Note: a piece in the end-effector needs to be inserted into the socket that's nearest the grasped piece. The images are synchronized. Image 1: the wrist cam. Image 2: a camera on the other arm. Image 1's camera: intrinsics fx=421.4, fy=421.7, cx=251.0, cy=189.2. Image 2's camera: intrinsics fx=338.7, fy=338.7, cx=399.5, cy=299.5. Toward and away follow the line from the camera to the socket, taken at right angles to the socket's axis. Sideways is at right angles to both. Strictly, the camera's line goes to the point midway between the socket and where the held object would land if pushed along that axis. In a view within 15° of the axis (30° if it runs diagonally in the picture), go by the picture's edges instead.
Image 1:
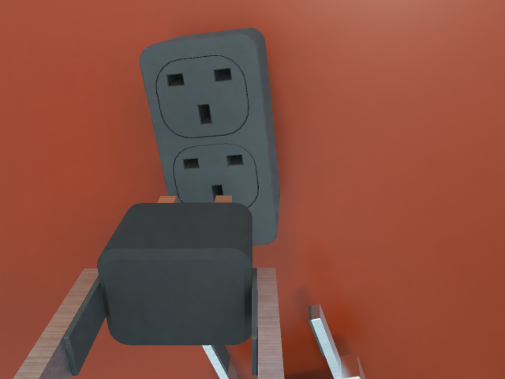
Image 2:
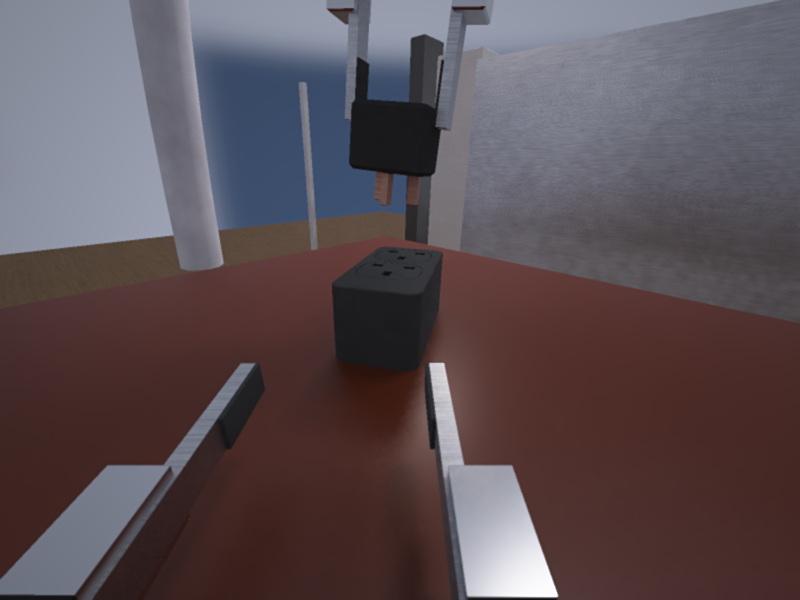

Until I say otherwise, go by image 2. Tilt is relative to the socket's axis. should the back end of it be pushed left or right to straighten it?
left
